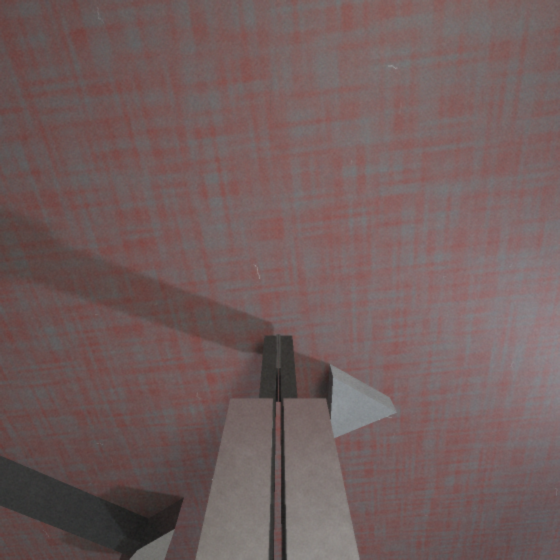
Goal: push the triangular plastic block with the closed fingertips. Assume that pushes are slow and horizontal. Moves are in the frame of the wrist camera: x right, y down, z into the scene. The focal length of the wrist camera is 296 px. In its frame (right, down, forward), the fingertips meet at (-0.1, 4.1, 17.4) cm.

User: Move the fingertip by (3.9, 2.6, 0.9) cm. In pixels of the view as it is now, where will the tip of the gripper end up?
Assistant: (341, 387)

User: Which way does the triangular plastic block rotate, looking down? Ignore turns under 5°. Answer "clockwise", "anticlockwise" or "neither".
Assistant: clockwise

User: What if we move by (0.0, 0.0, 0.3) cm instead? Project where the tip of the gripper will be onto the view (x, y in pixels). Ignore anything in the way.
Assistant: (278, 348)

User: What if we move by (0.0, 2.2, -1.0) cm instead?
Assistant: (278, 393)

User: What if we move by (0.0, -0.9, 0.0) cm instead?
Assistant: (278, 333)
